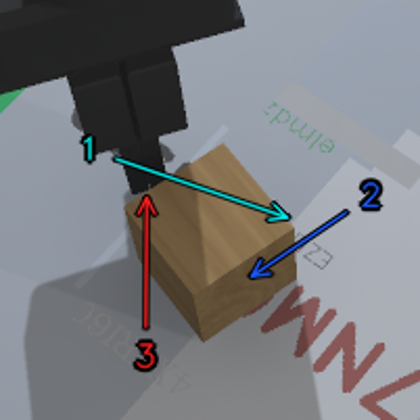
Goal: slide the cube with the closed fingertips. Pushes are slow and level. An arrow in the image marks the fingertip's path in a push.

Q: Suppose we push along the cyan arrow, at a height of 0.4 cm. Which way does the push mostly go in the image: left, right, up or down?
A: right

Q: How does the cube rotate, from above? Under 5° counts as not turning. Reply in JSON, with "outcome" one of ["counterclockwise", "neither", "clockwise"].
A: {"outcome": "clockwise"}
